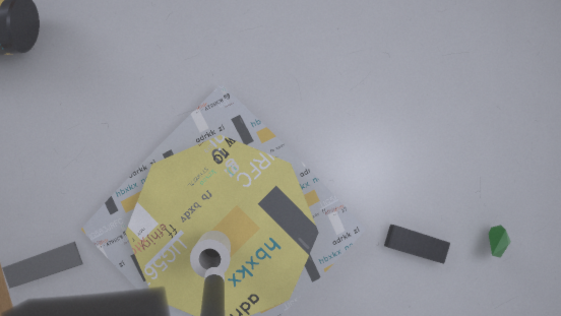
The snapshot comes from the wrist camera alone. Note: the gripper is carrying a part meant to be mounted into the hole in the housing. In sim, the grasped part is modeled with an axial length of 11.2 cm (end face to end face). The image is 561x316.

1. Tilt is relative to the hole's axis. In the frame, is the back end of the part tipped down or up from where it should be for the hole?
down
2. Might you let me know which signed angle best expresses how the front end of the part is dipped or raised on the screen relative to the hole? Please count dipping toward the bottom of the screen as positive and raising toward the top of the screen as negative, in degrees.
-9°
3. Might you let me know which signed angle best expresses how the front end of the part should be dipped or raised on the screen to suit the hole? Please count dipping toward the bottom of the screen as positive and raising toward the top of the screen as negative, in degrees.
+9°
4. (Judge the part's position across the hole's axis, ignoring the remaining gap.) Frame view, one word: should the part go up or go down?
up
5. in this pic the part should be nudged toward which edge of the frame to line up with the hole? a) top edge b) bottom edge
a
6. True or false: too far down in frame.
True
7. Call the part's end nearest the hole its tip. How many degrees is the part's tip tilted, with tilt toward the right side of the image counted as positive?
-2°
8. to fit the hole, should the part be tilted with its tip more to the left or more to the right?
right
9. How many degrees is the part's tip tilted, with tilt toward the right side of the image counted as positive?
-2°
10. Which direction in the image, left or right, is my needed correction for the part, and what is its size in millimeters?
Left, 3 mm
